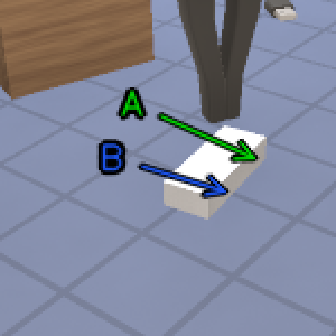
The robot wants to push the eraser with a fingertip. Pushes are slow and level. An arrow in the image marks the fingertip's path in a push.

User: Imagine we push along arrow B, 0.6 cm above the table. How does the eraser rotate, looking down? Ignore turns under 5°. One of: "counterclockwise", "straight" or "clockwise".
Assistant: counterclockwise
